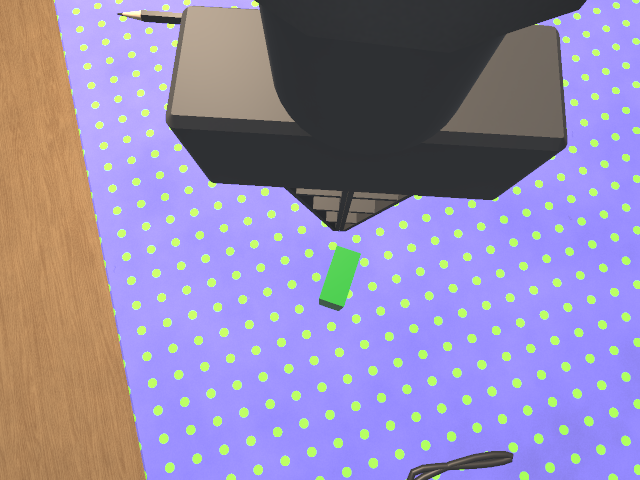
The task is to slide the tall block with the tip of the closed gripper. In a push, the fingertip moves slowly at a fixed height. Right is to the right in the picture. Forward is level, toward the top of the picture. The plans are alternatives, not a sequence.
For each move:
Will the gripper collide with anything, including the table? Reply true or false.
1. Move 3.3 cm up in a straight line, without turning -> false
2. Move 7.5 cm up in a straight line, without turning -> false
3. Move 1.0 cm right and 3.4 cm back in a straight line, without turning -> true
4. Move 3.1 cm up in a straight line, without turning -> false
